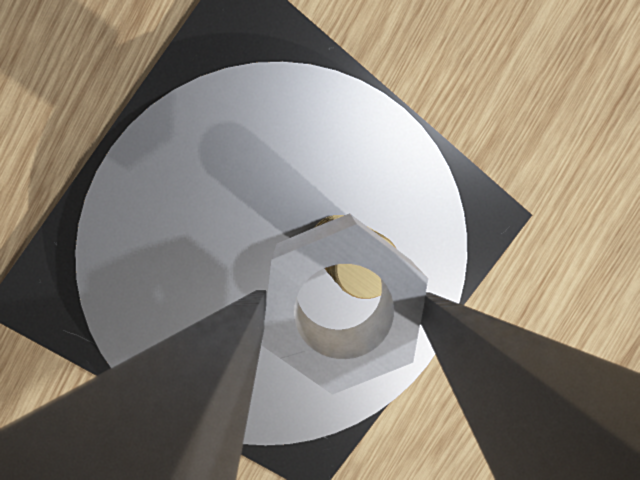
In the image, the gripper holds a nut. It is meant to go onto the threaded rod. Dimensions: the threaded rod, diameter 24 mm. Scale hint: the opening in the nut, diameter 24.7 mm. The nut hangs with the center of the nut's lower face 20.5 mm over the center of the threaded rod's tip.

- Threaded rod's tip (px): (368, 266)
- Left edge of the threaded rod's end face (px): (337, 268)
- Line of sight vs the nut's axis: 17°
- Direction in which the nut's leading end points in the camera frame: [-0.01, -0.20, 0.98]
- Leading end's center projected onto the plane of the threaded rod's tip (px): (324, 271)

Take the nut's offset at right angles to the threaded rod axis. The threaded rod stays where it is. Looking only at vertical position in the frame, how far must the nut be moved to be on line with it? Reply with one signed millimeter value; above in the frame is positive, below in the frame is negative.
+1.0 mm

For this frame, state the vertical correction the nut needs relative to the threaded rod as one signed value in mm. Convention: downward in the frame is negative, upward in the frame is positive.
+1.0 mm

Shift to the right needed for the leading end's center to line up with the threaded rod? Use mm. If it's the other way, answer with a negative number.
15.3

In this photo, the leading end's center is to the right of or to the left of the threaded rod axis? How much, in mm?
Left, 15.3 mm
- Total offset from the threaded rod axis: 15.3 mm
